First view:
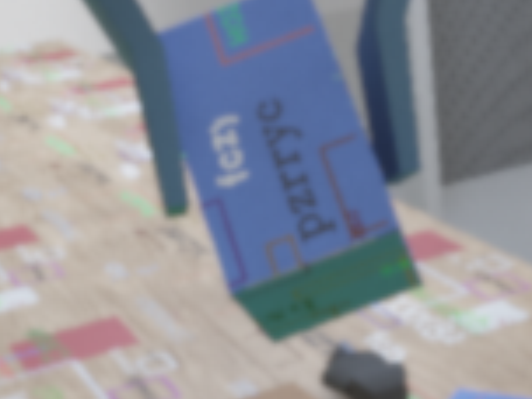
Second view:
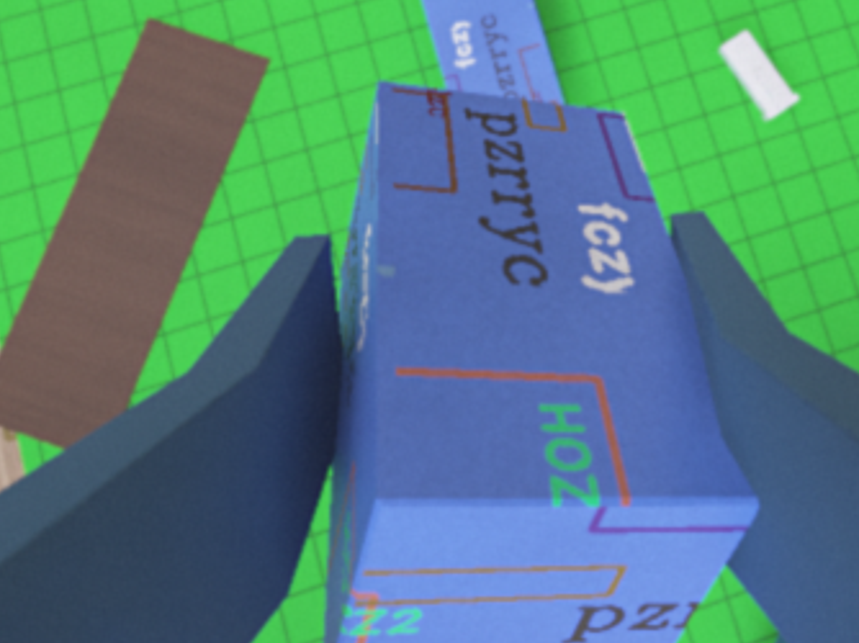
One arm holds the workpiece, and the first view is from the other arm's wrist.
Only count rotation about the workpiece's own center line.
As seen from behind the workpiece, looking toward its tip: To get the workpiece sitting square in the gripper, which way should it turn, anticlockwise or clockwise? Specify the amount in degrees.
Anticlockwise, 17°
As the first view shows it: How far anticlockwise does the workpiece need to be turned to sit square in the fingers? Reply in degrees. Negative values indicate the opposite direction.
-17
